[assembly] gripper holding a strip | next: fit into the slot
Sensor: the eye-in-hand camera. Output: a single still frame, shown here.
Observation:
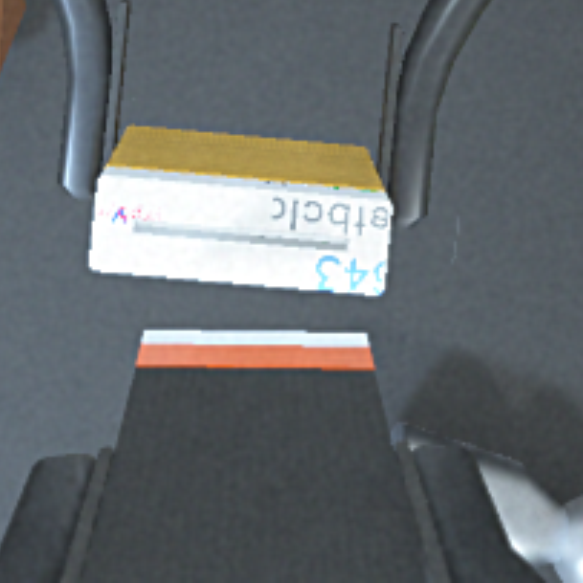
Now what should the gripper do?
Turn the strip 4 degrees clockwise, as seen from its back end. Shift the strip 2.1 mm left and 10.1 mm to the near side. Then slide it straight in.

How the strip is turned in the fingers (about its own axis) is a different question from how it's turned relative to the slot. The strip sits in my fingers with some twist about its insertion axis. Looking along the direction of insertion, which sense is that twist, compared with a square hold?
Clockwise

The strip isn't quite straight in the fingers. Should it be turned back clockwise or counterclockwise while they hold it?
It should be turned back counterclockwise, 2 degrees.

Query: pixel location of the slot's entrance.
(241, 236)

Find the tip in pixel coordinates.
(255, 335)

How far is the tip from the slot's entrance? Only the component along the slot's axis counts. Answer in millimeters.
8.3 mm

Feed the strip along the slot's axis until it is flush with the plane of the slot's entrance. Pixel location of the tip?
(255, 310)

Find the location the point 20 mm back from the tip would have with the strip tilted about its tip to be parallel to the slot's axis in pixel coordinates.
(255, 410)
